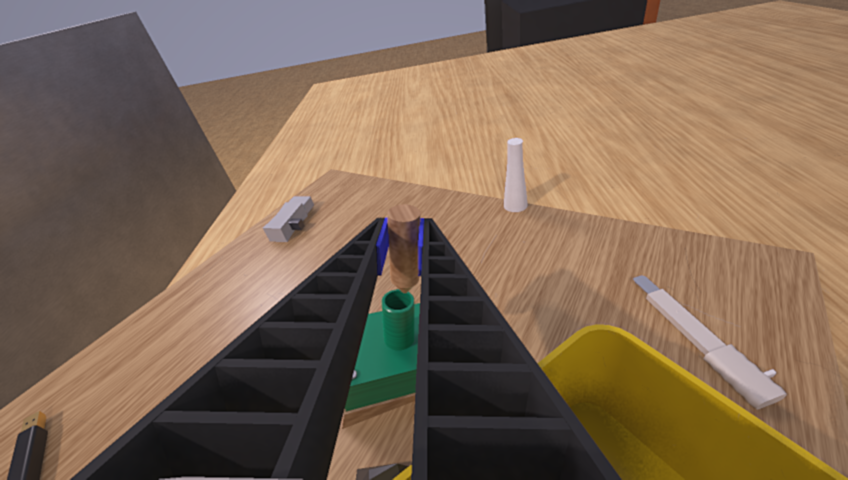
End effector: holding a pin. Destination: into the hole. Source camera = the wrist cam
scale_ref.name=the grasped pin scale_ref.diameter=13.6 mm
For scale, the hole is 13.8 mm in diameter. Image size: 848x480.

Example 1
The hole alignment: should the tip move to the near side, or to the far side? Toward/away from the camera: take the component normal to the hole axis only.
far side
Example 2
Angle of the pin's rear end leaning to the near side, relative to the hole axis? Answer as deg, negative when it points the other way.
0
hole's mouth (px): (398, 300)
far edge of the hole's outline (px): (397, 290)
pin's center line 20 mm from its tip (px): (404, 258)
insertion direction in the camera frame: [-0.02, 0.81, 0.59]
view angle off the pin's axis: 46°
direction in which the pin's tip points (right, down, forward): [-0.02, 0.81, 0.59]
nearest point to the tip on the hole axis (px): (397, 284)
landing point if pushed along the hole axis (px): (405, 307)
